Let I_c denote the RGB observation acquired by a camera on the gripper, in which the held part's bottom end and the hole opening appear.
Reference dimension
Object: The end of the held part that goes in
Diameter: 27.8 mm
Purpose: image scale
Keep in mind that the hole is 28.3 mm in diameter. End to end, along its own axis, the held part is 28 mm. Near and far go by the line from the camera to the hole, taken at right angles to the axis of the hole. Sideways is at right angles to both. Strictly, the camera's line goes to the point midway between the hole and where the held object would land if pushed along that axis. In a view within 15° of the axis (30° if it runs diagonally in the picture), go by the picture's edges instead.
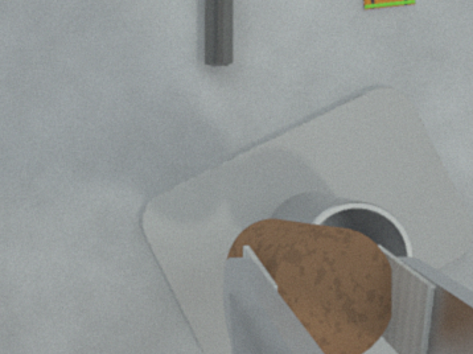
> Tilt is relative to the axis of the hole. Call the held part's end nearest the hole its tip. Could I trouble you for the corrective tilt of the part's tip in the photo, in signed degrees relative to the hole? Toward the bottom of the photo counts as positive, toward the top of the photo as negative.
-5°

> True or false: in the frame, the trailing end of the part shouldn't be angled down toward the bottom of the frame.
False

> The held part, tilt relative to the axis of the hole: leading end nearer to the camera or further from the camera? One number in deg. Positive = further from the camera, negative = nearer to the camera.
-9

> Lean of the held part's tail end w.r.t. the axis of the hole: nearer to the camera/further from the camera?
further

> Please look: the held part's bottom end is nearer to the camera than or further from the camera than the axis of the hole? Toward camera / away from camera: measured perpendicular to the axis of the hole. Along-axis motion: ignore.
nearer

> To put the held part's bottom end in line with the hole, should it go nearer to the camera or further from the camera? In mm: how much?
further, 22.7 mm

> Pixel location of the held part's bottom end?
(271, 267)

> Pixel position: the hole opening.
(356, 257)

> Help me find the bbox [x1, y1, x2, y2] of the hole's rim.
[306, 208, 407, 307]

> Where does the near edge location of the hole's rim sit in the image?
(312, 233)

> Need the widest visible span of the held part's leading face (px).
98 px

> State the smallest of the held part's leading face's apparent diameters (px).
90 px

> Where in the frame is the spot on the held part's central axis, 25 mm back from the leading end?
(327, 292)

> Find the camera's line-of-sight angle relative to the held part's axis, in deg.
30 deg

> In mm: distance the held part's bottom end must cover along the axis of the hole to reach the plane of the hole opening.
8.2 mm

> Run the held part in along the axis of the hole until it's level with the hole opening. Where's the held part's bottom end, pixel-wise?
(262, 260)
